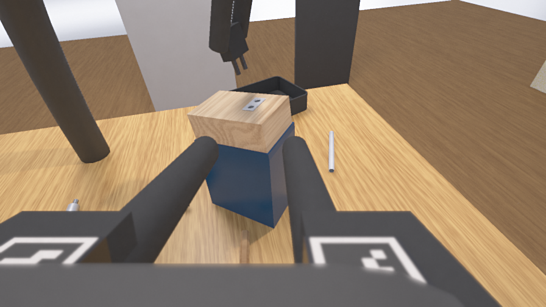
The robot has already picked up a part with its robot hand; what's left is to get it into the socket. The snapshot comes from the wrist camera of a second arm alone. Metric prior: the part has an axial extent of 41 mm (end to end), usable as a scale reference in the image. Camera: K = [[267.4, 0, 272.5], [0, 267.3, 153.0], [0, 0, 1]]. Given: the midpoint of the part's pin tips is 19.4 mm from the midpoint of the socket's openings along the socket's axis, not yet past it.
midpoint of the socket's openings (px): (254, 103)
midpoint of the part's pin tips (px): (242, 71)
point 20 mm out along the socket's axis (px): (249, 82)
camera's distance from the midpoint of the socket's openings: 24.7 cm
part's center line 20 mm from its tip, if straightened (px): (237, 50)
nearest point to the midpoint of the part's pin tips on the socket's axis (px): (249, 83)
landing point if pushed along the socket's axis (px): (246, 90)
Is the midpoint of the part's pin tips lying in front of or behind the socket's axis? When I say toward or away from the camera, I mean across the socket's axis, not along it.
behind
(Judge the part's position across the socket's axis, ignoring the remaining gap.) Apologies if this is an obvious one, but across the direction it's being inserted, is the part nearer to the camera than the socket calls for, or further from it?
further
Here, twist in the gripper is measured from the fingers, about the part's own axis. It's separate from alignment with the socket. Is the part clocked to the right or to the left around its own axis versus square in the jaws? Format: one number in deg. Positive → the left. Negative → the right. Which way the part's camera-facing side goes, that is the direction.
11
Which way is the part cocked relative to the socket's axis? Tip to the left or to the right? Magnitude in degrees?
8° right
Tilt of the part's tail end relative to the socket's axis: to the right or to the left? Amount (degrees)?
8° left
